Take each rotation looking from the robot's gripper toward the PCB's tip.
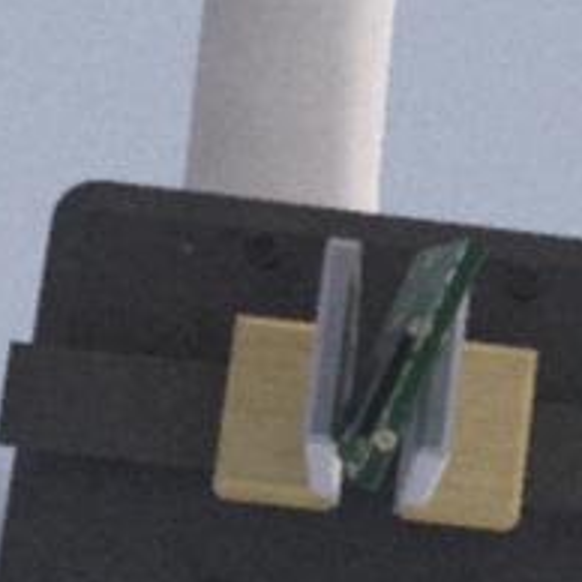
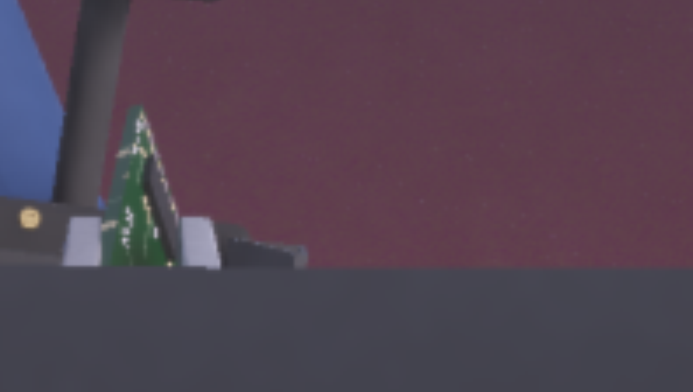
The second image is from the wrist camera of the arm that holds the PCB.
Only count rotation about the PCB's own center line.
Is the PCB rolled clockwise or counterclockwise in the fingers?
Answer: counterclockwise
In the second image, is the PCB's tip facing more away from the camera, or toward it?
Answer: away
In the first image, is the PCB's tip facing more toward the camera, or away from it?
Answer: toward
